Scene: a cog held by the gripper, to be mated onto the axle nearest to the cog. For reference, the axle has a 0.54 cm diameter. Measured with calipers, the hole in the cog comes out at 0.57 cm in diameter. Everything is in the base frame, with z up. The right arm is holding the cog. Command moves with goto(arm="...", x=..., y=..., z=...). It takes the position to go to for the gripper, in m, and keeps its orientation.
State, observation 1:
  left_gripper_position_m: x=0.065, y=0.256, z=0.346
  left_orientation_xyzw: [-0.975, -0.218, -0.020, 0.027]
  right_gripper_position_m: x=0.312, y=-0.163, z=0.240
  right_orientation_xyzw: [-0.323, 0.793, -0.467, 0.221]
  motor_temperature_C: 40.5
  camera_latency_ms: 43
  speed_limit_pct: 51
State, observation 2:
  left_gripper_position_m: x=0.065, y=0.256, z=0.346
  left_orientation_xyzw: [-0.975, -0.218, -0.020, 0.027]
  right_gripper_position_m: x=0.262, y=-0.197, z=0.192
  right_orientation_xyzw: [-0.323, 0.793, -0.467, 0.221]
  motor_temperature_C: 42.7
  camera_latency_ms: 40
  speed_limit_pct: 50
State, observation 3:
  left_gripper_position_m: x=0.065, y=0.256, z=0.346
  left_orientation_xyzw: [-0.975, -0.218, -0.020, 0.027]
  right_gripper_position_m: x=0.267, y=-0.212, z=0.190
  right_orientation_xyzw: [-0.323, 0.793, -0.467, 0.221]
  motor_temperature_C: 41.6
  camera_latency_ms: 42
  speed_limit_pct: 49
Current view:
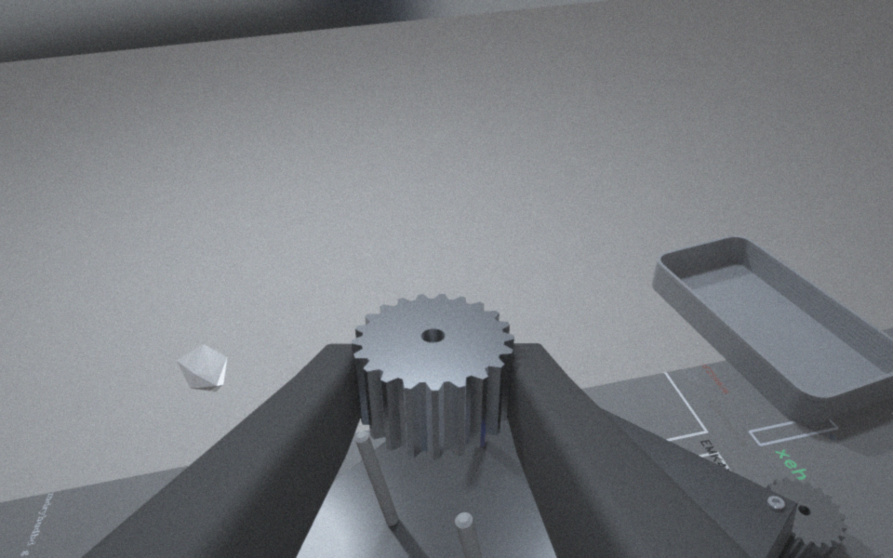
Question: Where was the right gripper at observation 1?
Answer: x=0.312, y=-0.163, z=0.240
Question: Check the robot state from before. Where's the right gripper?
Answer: x=0.267, y=-0.212, z=0.190
